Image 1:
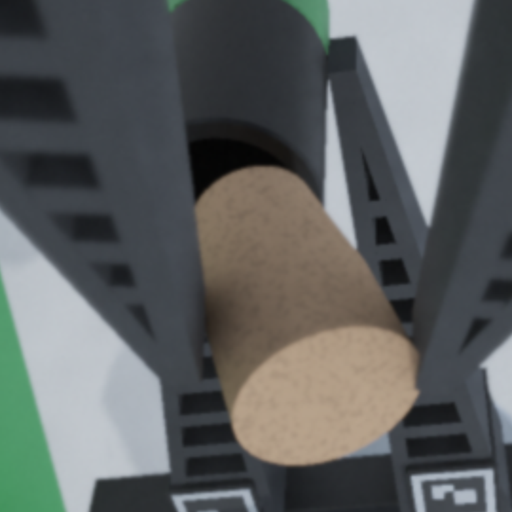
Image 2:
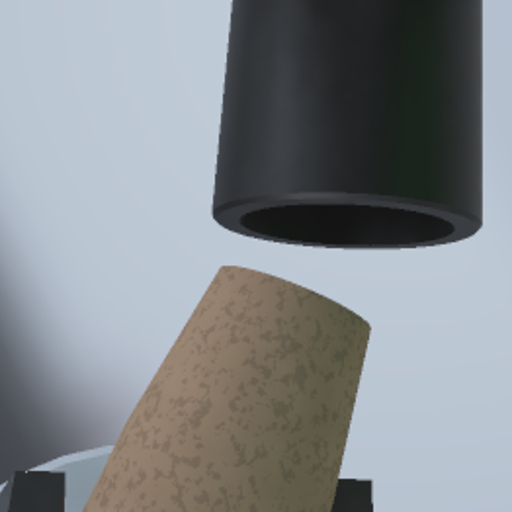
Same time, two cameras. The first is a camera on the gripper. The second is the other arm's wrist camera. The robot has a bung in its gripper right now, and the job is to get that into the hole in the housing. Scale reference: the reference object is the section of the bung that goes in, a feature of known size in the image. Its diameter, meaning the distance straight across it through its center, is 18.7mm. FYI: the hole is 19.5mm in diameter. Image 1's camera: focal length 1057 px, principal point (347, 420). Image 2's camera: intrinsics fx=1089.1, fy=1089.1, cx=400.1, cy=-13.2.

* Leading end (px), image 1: (252, 219)
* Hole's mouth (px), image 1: (224, 205)
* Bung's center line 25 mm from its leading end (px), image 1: (318, 374)
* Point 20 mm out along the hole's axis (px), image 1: (209, 322)
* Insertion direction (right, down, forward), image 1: [0.00, -0.77, 0.64]
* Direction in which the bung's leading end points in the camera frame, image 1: [-0.32, -0.74, 0.60]
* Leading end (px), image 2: (294, 299)
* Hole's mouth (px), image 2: (347, 226)
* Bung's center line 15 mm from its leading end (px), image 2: (226, 470)
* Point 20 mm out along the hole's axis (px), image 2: (335, 468)
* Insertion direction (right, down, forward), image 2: [0.03, -0.92, 0.39]
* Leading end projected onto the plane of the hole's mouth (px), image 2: (299, 229)
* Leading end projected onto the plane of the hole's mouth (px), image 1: (255, 186)
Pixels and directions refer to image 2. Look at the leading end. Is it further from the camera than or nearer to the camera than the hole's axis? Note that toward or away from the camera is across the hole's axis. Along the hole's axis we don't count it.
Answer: Further
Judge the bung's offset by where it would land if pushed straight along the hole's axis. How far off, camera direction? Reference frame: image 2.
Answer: 2.5 mm too far from the camera.
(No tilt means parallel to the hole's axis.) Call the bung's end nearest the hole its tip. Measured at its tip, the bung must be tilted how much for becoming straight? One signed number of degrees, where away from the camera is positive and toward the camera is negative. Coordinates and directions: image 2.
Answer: -3°
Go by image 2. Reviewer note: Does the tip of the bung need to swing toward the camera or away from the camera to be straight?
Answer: The tip needs to swing 3° toward the camera.
